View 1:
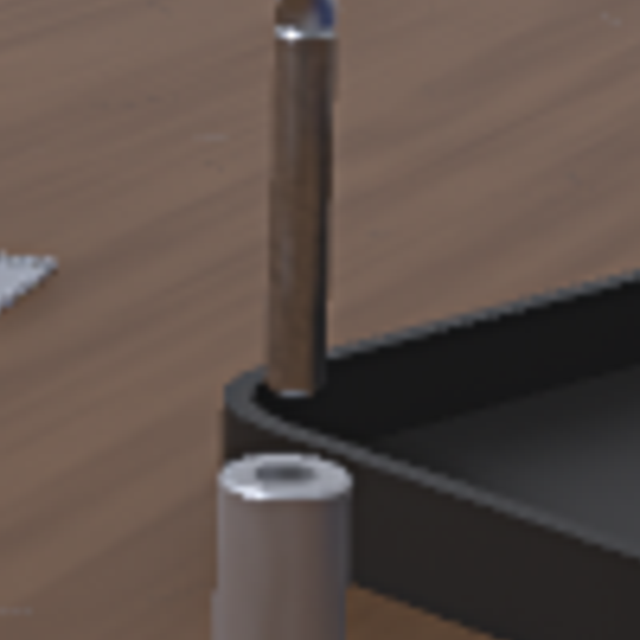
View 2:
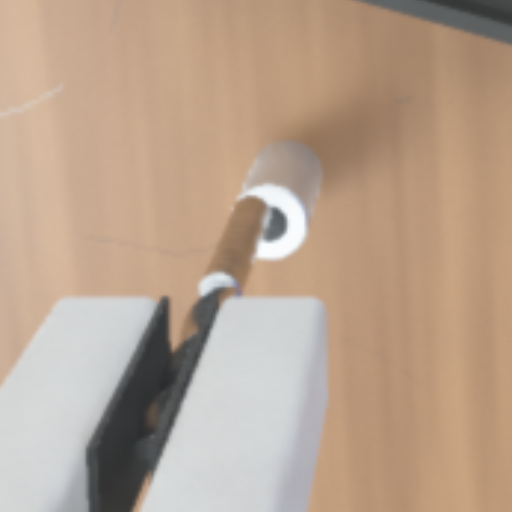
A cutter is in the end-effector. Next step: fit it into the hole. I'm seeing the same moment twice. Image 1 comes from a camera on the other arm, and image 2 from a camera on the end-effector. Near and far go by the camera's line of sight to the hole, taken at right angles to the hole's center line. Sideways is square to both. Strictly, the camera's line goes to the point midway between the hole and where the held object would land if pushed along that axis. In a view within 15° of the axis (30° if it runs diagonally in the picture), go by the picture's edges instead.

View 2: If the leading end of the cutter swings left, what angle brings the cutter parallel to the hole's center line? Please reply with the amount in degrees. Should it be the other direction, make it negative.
0

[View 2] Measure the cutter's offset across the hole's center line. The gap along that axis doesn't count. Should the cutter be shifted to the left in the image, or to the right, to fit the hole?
It should be shifted to the right.

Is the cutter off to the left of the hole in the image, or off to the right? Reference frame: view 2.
It's off to the left.

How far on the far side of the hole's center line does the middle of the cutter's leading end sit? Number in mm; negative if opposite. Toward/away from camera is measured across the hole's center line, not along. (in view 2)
-2.8
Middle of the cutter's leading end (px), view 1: (294, 387)
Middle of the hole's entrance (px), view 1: (285, 473)
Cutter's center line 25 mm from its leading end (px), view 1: (304, 66)
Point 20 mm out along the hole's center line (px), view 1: (292, 216)
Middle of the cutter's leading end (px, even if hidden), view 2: (252, 211)
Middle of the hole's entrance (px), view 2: (269, 223)
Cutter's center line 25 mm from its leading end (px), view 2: (222, 285)
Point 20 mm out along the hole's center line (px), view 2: (248, 280)
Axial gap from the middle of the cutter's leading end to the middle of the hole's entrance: 5.7 mm
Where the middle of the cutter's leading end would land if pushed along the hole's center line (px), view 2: (258, 197)
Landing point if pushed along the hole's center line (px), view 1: (292, 458)

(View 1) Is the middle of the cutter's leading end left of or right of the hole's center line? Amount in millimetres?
Right, 0.5 mm

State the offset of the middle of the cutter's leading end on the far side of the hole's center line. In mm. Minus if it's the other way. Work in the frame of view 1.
3.7

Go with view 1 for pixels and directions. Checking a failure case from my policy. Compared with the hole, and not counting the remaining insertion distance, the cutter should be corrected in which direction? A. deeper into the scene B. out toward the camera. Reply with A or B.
B
